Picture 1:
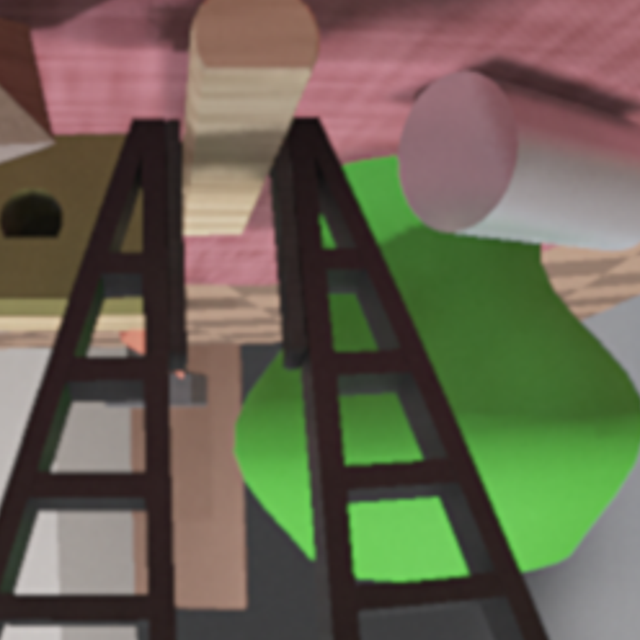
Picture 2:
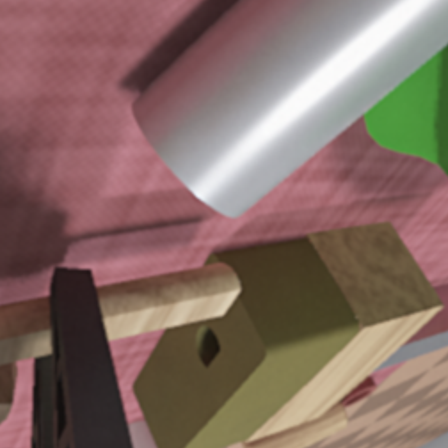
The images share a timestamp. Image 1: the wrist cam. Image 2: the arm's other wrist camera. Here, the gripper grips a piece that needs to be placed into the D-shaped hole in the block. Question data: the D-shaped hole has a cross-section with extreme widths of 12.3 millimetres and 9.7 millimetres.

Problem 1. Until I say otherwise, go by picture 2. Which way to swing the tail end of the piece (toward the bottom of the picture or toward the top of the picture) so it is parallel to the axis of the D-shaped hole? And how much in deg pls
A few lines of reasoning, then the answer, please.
Tip at [226, 289]
50 mm back along its center line: [10, 334]
If it were straight, that would be at [10, 334]
The difference has a component of 0.0 px toward the top of the picture
At about 5.19 px/mm, that's 0.0 / 5.19 = 0.0 mm
Its tail end leans asin(0.0 / 50) = 0° that way
Final answer: 0°

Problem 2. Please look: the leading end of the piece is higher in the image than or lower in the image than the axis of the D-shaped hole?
higher

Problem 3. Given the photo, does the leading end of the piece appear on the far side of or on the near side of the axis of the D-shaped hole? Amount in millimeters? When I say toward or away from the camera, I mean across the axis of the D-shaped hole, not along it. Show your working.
Picture 2: tip at [226, 289], D-shaped hole at [208, 348]
Picture 1: tip at [212, 215], D-shaped hole at [31, 219]
Let g be the gap along the axis, d the offset away from picture 2's camera, and s the offset downward in picture 2
s ≈ -12.9 mm
In picture 2 it looks -7.1 mm out along the axis: 0.86 g + 0.52 d + 0.02 s = -7.1
In picture 1 it looks -17.5 mm out along the axis: 0.24 g + 0.85 d - 0.48 s = -17.5
Solving: g = 10.7 mm, d = -30.9 mm
Final answer: near side, 30.9 mm
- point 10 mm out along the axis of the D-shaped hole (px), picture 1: [23, 208]
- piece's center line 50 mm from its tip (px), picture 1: [231, 135]
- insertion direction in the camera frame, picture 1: [-0.06, 0.22, 0.97]
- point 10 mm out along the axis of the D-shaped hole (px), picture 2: [177, 356]
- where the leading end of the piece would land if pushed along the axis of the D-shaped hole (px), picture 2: [263, 282]
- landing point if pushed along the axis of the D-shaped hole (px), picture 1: [209, 226]

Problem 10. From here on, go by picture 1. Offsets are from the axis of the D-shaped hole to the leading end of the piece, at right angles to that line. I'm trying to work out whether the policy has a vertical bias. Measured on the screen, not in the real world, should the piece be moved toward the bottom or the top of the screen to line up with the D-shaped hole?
Top

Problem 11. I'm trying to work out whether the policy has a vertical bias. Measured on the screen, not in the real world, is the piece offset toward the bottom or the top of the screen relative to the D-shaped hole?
Bottom
